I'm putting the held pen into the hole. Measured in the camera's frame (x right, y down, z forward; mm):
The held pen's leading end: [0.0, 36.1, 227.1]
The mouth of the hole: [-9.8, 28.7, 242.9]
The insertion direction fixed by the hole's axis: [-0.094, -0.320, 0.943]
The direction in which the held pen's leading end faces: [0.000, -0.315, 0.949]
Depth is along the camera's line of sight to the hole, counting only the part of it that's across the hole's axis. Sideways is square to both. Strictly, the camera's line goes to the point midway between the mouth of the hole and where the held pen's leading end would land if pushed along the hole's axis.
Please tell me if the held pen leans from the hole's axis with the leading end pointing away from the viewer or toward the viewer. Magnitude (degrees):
1.2 degrees away
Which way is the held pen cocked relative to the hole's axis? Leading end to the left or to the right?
Right
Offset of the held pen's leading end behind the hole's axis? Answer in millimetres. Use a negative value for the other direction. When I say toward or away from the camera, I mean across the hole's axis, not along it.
+3
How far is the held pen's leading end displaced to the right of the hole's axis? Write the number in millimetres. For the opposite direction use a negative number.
+8
